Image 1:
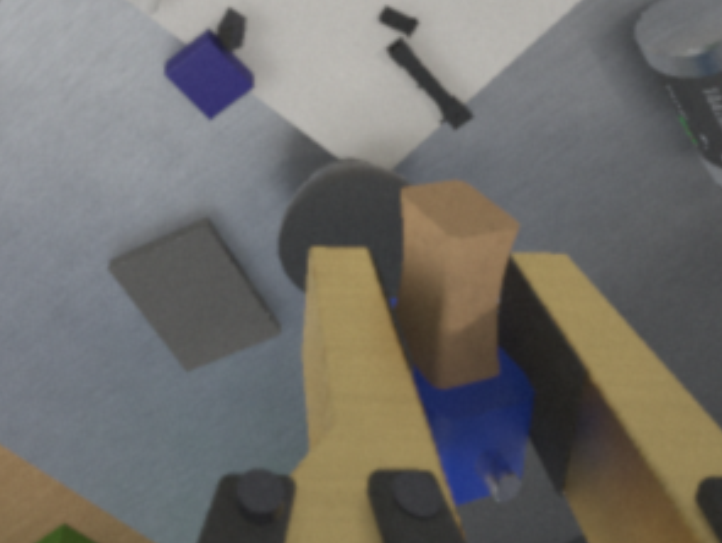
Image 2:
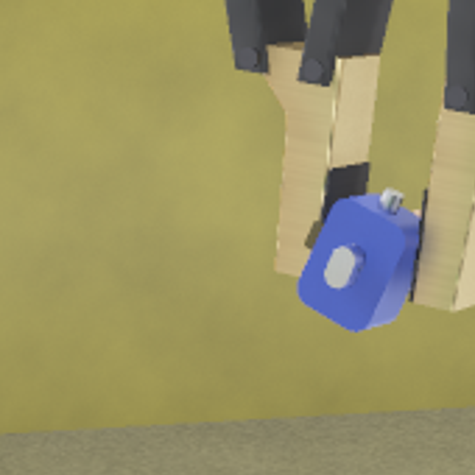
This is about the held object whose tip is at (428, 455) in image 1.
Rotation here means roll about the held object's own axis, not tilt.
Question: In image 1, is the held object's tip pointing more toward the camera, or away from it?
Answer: Away
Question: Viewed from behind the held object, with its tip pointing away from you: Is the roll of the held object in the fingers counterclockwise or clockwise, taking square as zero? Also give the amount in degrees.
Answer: 17.5° counterclockwise
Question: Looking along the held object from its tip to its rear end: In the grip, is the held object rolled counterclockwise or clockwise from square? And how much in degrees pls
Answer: 17.5° clockwise
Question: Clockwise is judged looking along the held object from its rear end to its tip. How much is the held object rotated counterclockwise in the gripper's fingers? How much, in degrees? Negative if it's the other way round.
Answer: 17.5
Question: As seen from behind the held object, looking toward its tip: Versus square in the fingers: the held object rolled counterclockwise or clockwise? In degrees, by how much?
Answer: 17.5° counterclockwise
